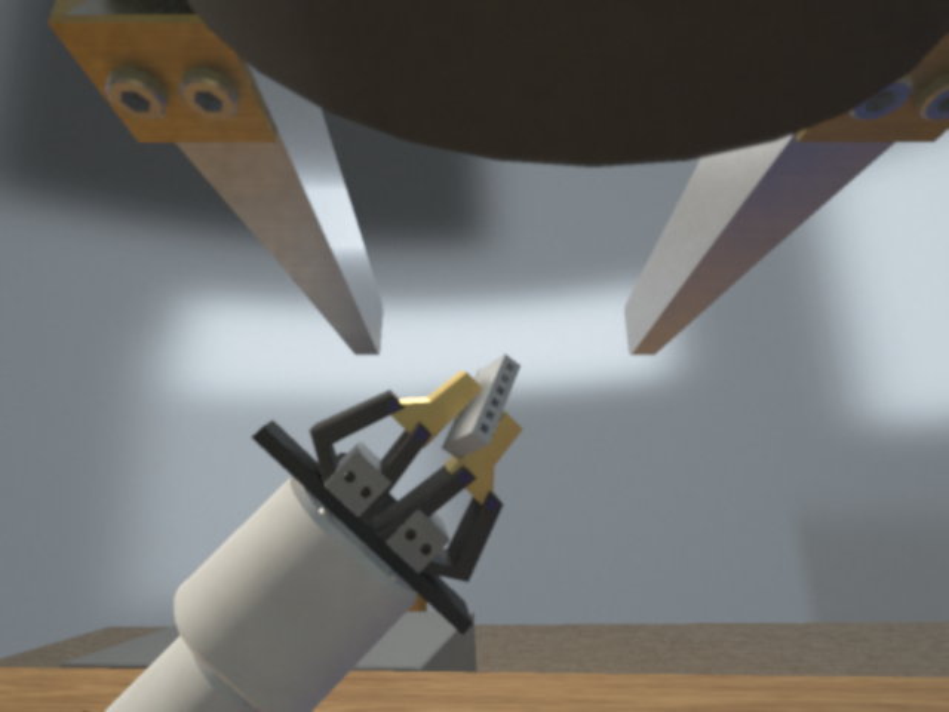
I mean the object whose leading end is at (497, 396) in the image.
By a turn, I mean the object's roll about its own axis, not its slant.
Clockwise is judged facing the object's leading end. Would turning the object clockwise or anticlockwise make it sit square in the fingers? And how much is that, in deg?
clockwise, 12°
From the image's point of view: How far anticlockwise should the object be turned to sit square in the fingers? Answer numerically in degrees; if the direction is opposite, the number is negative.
-12
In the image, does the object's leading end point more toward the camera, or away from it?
toward
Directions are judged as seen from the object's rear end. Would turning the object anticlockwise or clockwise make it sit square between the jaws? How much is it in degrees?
anticlockwise, 12°
